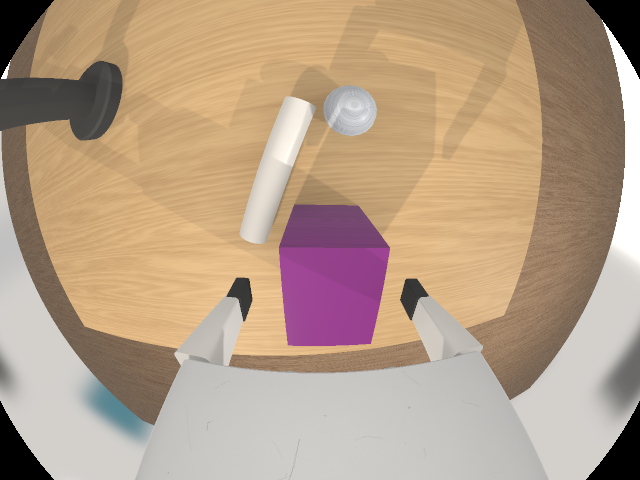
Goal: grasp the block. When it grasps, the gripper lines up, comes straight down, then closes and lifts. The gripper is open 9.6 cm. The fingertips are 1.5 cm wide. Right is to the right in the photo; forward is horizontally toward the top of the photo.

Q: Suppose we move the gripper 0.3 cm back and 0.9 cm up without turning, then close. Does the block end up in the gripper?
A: Yes
